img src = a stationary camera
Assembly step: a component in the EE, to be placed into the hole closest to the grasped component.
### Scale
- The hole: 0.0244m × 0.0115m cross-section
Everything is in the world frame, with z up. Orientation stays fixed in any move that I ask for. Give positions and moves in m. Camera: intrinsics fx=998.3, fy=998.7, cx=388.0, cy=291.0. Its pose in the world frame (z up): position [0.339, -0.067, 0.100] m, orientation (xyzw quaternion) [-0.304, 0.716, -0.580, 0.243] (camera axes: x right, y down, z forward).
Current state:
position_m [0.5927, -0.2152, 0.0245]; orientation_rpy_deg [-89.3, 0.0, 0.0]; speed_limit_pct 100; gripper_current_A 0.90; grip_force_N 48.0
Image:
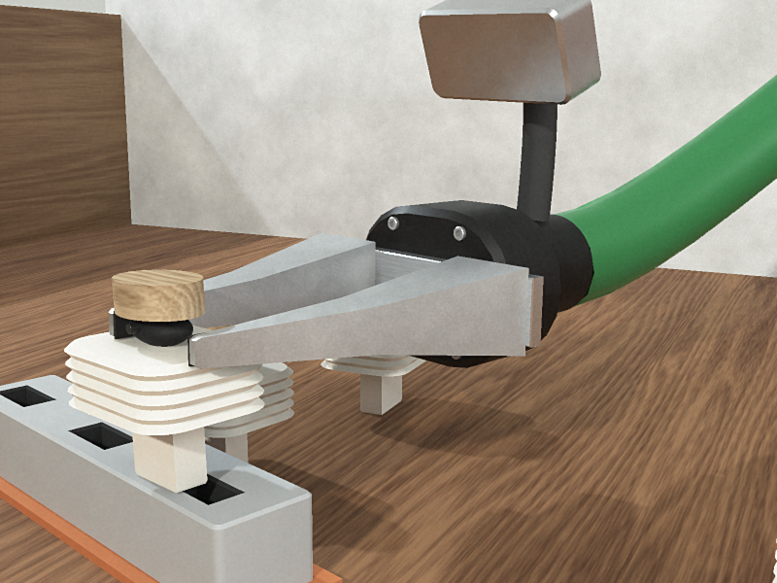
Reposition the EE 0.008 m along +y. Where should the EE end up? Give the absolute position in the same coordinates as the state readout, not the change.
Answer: [0.5927, -0.2072, 0.0245]
